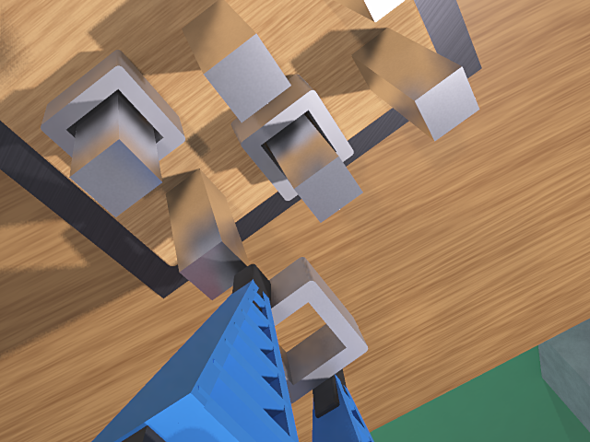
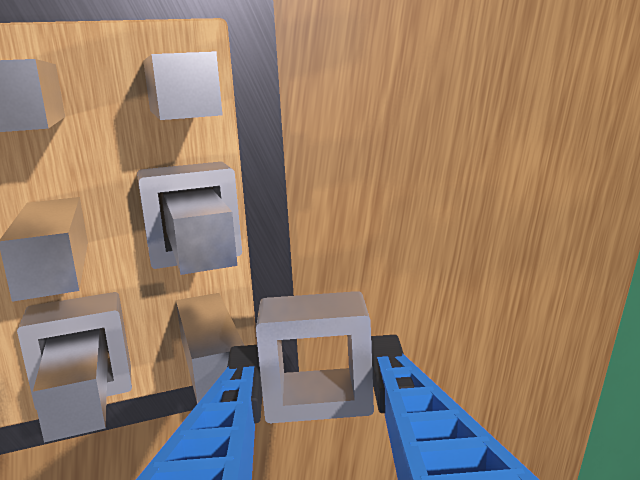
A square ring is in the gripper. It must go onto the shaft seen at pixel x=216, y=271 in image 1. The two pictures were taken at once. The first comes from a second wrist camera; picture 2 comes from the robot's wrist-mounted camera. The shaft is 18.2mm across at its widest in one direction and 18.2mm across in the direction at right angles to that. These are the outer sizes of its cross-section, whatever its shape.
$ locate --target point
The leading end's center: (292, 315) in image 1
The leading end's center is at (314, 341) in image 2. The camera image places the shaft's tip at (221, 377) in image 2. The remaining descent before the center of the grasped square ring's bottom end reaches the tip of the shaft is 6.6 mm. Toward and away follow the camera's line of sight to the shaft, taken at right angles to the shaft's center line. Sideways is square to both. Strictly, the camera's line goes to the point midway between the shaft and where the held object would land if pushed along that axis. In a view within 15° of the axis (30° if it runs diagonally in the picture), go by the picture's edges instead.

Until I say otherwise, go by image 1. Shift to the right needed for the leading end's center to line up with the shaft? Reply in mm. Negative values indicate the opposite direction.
-20.4
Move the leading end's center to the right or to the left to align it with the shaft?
Left
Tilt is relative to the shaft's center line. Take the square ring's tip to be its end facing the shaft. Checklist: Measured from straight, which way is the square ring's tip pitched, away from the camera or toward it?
The tip is pitched 16° away from the camera.
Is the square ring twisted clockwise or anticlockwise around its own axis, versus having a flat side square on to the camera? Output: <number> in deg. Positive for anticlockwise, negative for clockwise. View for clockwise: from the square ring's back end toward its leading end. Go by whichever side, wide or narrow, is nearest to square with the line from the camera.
23
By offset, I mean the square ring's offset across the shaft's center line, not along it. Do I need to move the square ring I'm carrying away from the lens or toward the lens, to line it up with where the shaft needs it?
I need to move it toward the lens.
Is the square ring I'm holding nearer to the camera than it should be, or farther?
It's farther than it should be.
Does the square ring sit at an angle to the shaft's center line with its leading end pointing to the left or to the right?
Right
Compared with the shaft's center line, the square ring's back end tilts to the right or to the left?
Left
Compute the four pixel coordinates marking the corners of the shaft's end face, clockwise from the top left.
(179, 272), (222, 241), (252, 271), (212, 300)
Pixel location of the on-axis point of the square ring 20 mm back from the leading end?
(300, 344)
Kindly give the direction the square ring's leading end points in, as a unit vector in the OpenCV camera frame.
[-0.13, -0.32, 0.94]
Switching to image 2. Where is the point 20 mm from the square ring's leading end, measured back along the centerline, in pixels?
(316, 370)
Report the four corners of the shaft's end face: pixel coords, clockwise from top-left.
(191, 359), (245, 348), (250, 394), (198, 406)
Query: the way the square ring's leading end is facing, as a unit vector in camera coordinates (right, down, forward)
[-0.04, -0.28, 0.96]
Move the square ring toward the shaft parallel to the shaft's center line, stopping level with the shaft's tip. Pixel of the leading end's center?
(308, 333)
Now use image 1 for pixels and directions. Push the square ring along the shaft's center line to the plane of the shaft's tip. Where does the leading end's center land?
(287, 303)
